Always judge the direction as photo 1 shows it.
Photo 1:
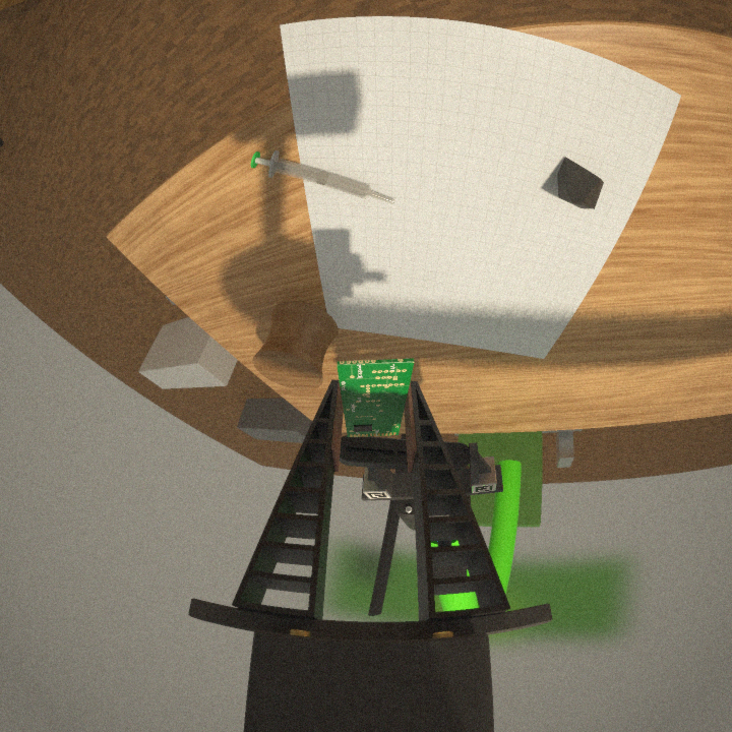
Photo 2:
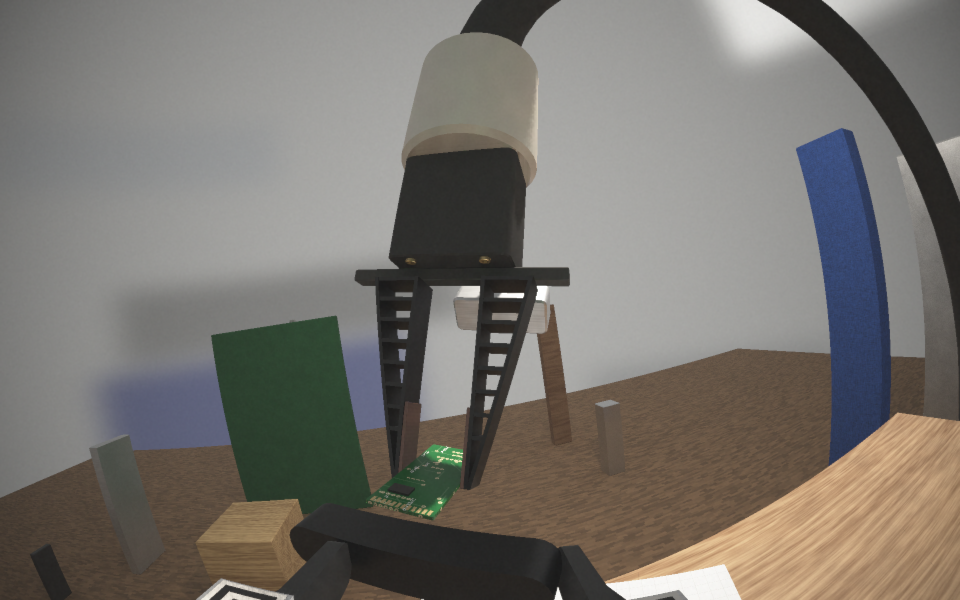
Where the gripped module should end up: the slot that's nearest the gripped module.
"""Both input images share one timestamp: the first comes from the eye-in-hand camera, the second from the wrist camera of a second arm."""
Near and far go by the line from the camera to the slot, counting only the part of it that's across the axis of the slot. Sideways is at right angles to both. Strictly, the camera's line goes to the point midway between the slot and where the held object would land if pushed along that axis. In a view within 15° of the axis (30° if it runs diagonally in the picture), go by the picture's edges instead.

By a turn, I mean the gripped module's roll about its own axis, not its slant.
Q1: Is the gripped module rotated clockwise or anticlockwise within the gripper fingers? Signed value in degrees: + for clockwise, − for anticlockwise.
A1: -4
